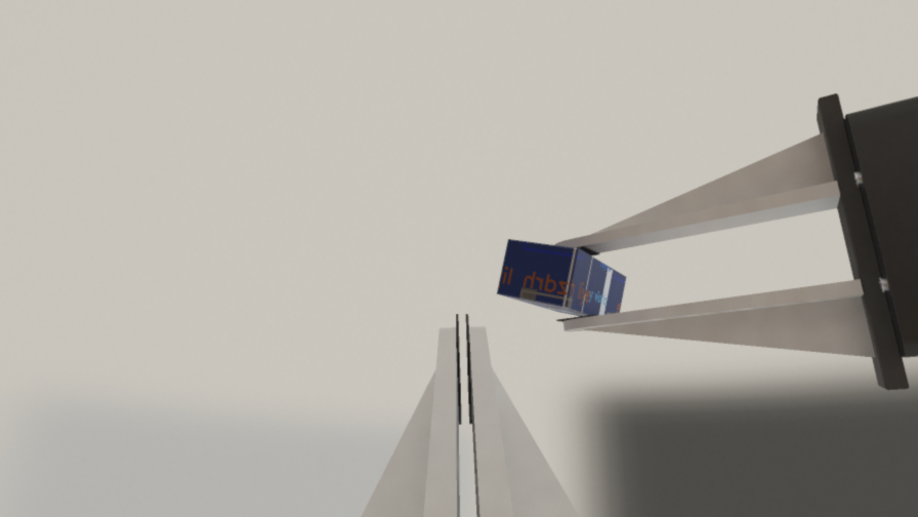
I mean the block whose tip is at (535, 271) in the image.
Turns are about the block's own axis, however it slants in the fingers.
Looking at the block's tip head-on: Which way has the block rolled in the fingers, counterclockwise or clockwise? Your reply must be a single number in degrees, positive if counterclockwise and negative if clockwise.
-18.5
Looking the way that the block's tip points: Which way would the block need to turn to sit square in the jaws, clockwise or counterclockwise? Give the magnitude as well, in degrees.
clockwise, 18.5 degrees
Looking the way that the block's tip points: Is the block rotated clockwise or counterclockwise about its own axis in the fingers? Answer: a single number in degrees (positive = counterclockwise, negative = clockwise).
+18.5
